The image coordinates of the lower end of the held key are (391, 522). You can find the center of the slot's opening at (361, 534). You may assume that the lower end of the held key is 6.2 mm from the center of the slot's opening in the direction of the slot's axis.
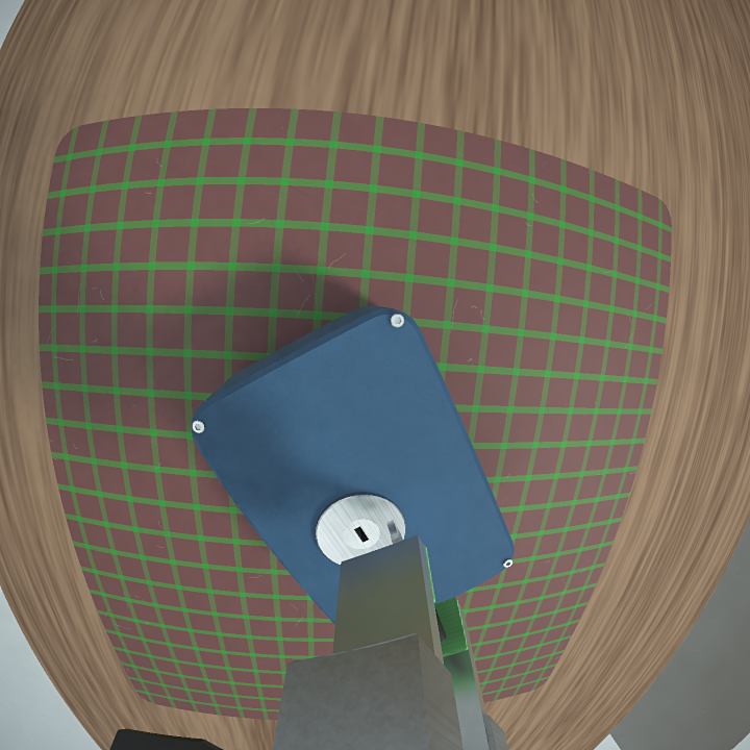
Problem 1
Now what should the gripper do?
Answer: Move the held key 10 mm to the left and 6 mm further from the camera. Then push it straight in.
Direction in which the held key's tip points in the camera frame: [-0.16, -0.23, 0.96]
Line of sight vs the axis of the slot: 35 degrees
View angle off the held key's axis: 36 degrees
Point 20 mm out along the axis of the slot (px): (369, 571)
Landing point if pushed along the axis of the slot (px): (388, 512)
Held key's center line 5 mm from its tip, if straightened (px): (394, 531)
